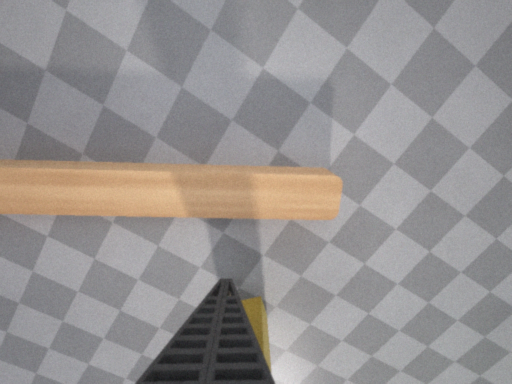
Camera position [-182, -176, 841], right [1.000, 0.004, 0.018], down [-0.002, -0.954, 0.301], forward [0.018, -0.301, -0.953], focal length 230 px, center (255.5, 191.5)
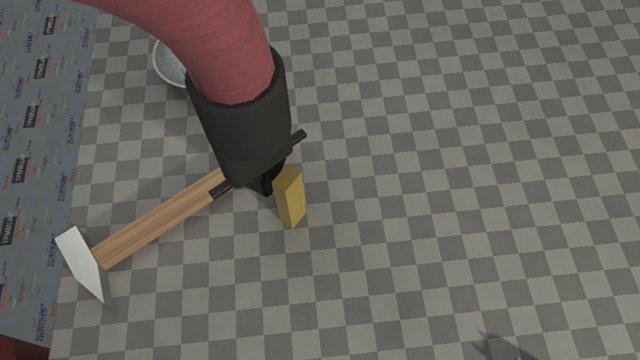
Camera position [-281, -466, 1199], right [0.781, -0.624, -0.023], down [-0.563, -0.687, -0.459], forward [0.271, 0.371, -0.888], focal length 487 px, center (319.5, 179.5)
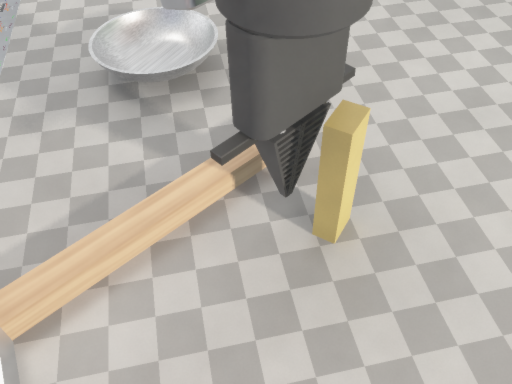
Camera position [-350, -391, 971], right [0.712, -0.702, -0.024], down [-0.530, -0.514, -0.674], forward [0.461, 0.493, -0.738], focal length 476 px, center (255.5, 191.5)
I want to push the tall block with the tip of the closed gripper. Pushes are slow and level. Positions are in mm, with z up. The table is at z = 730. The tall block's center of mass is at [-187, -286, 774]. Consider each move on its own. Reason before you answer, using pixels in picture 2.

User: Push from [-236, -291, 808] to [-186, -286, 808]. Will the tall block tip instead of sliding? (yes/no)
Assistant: Center of mass: [290, 198]
Path: [245, 218] to [287, 182]
The push is 78 mm up, and the edge of the base is 12 mm past the center of mass.
Tipping takes table friction over about 0.2, and most tables have more.
Answer: yes

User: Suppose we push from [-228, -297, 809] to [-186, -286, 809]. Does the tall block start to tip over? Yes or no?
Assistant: Center of mass: [290, 198]
Path: [257, 218] to [287, 182]
The push is 79 mm up, and the edge of the base is 12 mm past the center of mass.
Tipping takes table friction over about 0.2, and most tables have more.
Answer: Yes
